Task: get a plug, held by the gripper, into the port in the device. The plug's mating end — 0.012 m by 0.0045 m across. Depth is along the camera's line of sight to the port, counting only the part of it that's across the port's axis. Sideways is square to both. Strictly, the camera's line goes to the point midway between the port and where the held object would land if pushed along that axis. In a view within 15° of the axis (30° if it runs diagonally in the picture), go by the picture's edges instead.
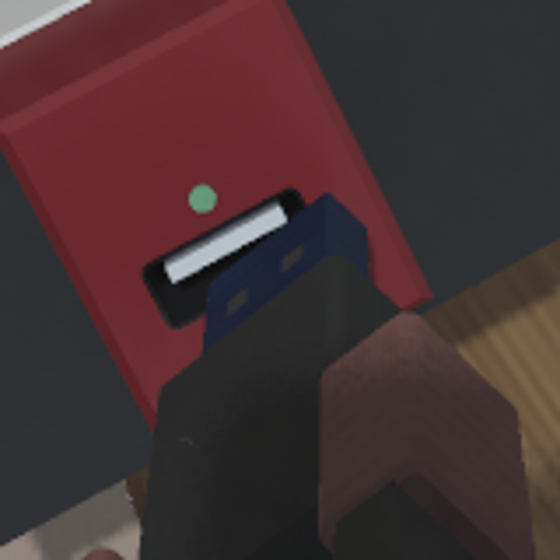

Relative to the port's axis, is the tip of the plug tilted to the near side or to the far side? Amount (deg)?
Near side, 7°
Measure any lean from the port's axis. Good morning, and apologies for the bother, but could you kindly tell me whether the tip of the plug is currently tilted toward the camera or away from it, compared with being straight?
Toward
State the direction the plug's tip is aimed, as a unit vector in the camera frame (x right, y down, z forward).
[0.01, -0.32, 0.95]
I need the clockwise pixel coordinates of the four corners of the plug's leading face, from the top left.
(206, 284), (327, 188), (369, 228), (248, 323)
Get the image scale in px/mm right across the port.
13.6
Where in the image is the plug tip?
(287, 256)
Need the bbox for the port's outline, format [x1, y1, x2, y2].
[143, 189, 322, 327]
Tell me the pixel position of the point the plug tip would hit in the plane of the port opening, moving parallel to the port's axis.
(279, 239)
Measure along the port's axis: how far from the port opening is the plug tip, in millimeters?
3.8 mm
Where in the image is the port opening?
(233, 258)
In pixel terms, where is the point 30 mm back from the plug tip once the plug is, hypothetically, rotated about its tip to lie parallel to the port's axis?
(373, 430)
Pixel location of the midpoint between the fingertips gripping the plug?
(266, 510)
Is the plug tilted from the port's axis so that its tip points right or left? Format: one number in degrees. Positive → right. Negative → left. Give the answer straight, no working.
15
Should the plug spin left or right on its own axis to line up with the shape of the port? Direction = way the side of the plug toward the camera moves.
Right
